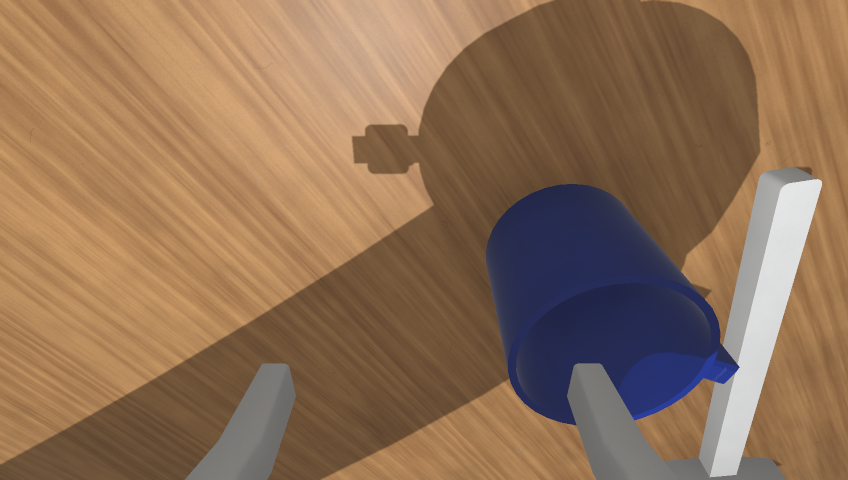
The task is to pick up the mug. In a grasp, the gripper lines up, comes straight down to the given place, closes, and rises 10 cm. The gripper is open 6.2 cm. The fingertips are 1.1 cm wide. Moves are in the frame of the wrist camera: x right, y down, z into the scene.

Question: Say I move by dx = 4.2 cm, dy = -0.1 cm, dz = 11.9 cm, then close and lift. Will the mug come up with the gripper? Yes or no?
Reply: Yes

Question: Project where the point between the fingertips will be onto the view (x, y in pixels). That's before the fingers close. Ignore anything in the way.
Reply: (512, 301)

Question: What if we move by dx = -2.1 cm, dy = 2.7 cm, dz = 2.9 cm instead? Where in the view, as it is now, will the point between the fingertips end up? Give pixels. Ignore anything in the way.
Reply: (356, 442)

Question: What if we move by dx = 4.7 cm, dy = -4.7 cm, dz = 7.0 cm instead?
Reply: (550, 200)
